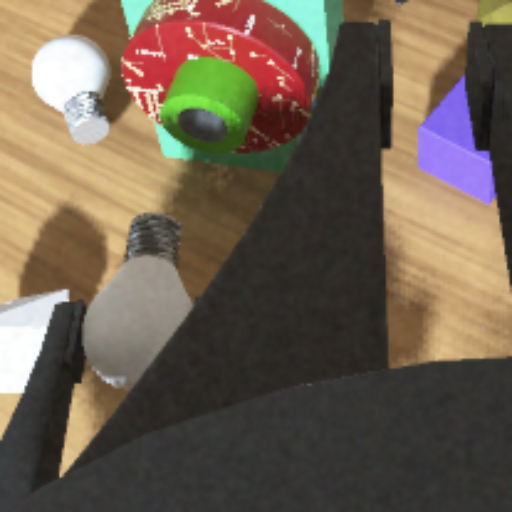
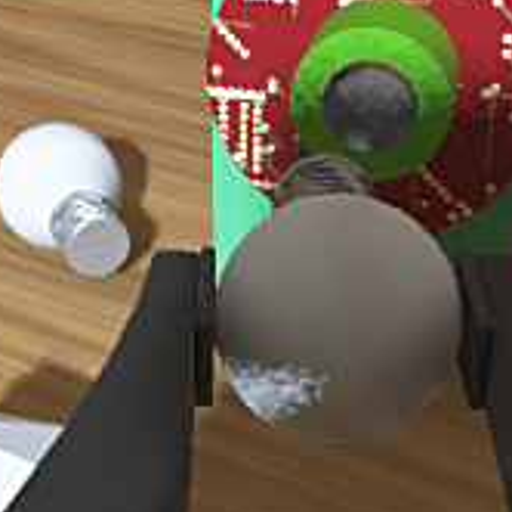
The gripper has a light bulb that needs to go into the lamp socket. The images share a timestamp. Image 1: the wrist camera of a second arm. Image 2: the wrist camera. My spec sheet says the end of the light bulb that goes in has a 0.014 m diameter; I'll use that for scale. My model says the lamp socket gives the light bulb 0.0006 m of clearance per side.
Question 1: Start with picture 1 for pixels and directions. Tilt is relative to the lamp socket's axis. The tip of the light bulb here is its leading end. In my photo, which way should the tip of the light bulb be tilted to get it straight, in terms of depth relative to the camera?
Toward the camera
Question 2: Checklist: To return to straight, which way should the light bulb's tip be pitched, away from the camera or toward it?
The tip should be pitched 5.2° toward the camera.
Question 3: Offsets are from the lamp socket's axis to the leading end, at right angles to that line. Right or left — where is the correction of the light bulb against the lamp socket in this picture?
Right
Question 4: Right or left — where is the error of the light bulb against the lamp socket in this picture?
Left
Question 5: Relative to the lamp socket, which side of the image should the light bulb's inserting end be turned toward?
Right
